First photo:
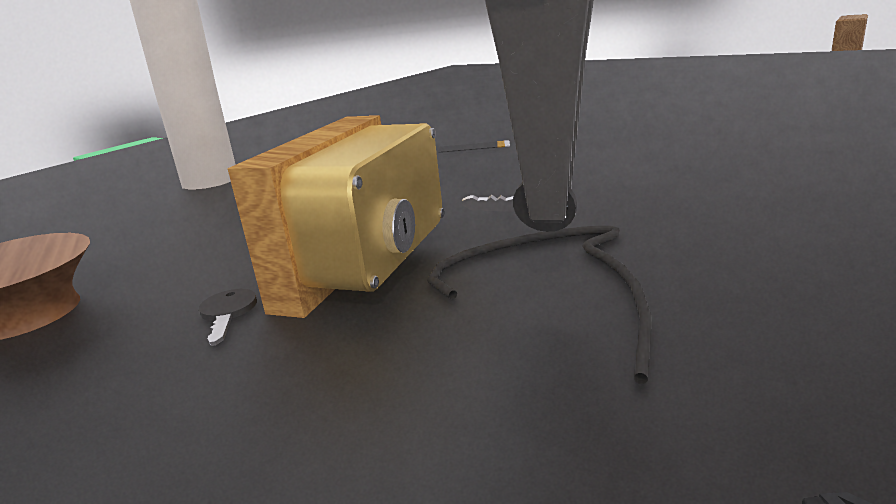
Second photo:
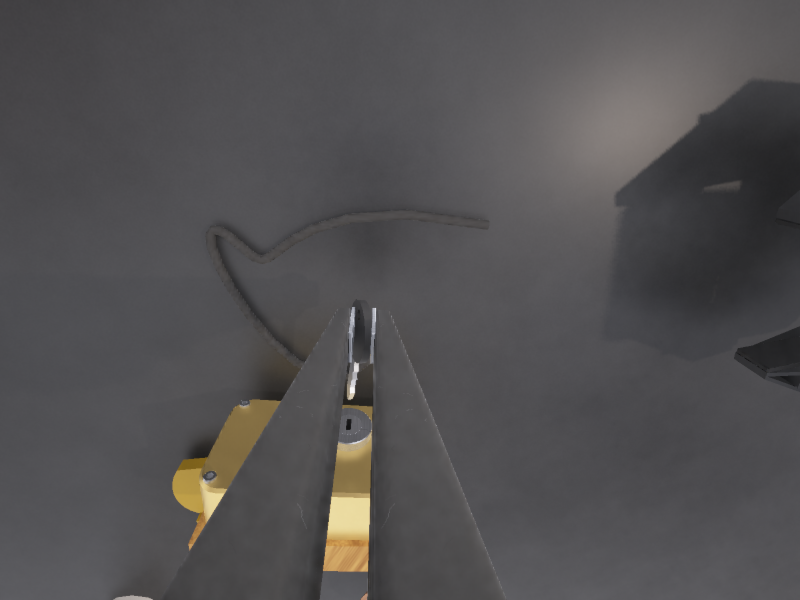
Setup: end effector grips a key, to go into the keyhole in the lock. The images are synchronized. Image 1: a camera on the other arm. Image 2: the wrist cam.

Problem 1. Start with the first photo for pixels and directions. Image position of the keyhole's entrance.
[404, 225]
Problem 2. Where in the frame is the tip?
[462, 201]
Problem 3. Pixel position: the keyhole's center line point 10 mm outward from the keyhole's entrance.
[426, 226]
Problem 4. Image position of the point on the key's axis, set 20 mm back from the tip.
[511, 203]
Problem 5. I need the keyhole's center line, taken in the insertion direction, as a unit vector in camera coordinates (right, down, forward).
[-0.94, -0.04, 0.34]
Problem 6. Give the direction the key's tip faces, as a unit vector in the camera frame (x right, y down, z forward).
[-0.92, -0.06, 0.38]
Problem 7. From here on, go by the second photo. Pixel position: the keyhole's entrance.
[348, 424]
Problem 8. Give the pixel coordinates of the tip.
[349, 397]
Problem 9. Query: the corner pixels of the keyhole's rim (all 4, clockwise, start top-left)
[346, 418], [351, 419], [350, 430], [345, 430]
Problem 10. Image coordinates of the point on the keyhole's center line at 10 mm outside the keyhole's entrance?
[350, 408]
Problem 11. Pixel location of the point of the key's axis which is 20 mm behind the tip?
[355, 359]
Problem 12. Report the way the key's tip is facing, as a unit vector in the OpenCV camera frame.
[-0.18, 0.89, 0.42]
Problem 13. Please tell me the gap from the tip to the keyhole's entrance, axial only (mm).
26.5
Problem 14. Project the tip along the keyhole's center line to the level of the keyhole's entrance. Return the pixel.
[345, 442]
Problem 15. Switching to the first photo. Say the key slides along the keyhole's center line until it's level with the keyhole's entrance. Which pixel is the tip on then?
[402, 201]
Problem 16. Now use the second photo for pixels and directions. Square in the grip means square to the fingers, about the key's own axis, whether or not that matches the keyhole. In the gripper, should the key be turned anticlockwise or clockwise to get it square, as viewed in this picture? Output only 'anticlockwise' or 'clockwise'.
clockwise
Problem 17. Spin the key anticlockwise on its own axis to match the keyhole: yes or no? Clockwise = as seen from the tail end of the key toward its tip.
No
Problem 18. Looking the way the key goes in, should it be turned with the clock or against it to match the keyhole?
With it
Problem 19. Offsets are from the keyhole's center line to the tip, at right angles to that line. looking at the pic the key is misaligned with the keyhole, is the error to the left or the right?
to the left
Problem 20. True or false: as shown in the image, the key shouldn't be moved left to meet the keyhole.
True
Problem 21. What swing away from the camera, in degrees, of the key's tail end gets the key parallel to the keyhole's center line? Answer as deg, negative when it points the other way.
0
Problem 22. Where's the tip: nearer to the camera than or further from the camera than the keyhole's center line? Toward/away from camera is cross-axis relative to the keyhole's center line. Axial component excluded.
Nearer
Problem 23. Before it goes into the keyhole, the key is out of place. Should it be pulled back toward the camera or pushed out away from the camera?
Pushed out
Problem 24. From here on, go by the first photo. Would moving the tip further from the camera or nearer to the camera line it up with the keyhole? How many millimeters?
3.3 mm further
